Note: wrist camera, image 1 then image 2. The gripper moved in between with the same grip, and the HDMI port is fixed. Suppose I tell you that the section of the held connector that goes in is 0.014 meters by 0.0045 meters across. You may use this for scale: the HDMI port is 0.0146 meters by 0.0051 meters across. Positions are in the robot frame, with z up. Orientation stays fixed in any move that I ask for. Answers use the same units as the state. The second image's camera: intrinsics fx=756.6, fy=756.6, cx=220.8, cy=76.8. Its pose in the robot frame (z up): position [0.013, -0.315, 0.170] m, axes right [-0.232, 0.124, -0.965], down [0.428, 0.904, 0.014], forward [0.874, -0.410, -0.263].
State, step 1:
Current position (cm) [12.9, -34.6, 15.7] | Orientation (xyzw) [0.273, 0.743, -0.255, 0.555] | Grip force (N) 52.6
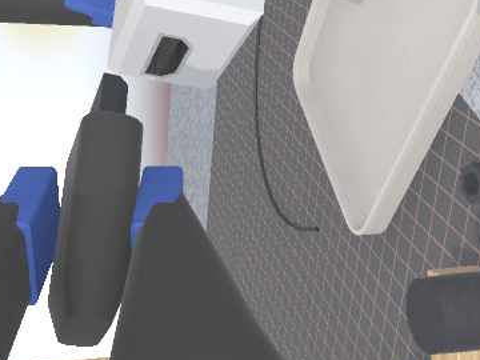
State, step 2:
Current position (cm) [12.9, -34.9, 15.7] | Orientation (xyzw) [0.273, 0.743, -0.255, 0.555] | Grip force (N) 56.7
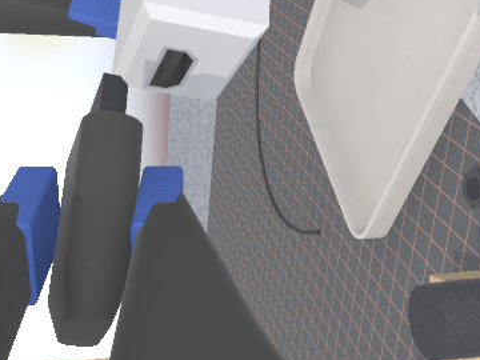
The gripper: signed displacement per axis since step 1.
[0.0, -0.3, 0.0]
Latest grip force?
56.7 N
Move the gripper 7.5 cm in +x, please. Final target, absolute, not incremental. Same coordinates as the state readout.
[20.4, -34.9, 15.7]
